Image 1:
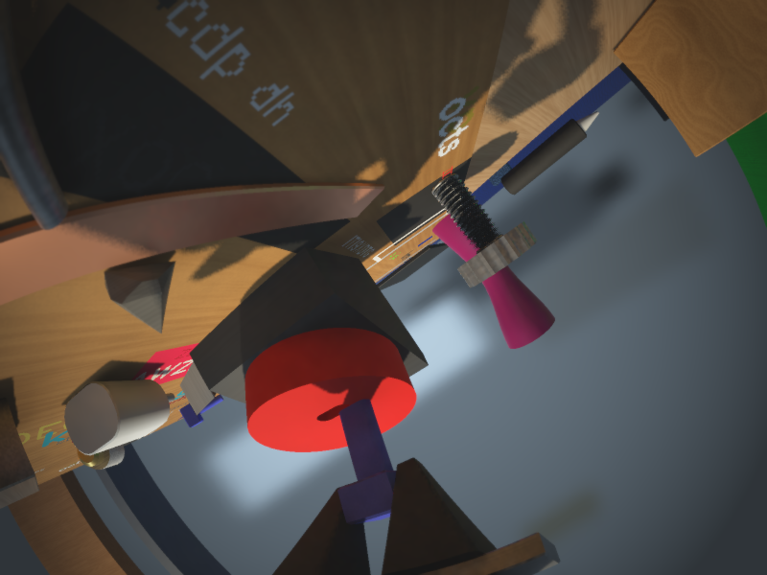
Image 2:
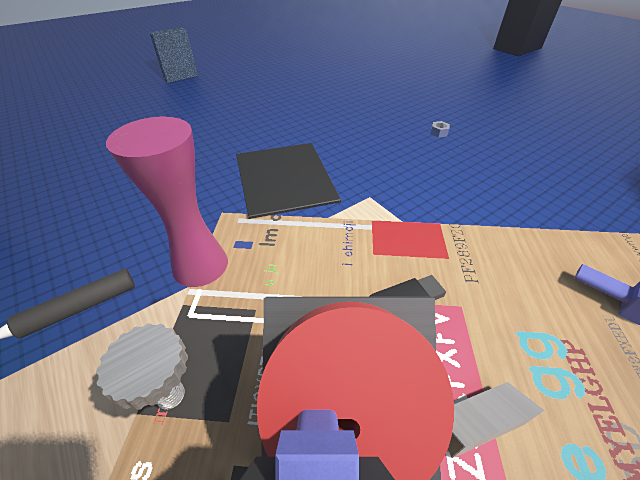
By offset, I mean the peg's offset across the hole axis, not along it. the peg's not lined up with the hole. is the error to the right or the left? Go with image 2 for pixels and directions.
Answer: to the left

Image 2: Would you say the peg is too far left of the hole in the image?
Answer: Yes

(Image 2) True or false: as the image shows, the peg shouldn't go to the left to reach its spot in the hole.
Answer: True

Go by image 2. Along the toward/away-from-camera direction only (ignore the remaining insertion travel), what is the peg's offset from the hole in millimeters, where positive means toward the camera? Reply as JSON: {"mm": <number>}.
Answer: {"mm": 4.7}
